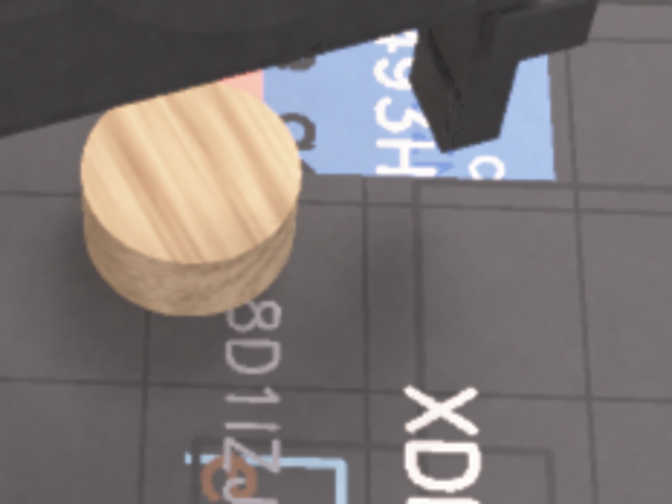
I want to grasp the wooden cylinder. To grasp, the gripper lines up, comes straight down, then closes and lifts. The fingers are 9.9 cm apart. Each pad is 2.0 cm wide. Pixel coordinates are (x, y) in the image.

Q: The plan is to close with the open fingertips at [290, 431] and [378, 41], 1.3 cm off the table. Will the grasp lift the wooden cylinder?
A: No
